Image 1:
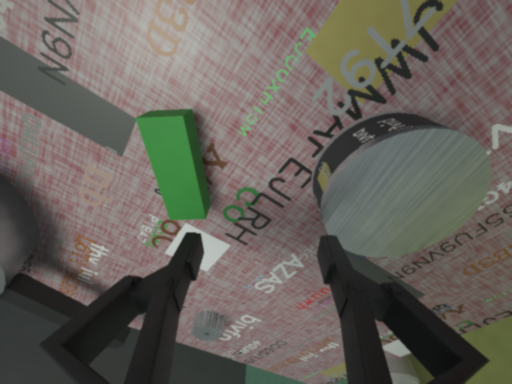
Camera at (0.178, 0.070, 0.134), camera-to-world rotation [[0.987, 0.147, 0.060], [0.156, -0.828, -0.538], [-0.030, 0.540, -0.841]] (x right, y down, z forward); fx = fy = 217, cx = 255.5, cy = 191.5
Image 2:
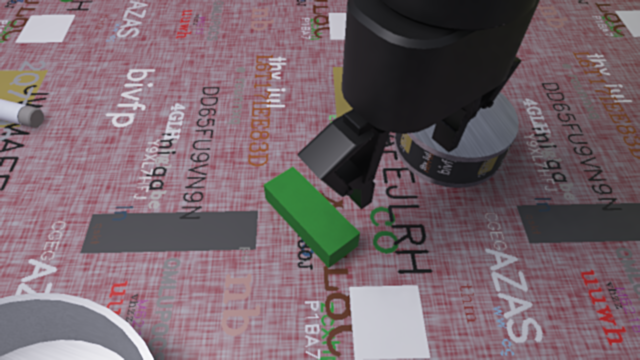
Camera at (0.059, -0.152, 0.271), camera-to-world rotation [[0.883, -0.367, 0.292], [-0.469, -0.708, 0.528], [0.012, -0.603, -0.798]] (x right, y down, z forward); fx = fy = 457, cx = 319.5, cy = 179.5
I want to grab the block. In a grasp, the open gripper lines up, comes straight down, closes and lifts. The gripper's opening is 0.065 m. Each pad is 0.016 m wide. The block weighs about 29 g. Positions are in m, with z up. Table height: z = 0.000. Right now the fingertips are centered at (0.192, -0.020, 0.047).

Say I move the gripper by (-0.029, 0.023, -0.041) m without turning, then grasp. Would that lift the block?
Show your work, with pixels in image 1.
Open fingertips: (175, 166) and (273, 168)
Their height above the table: 0.006 m
Way in: a finger hits the block at (171, 184).
Answer: No.
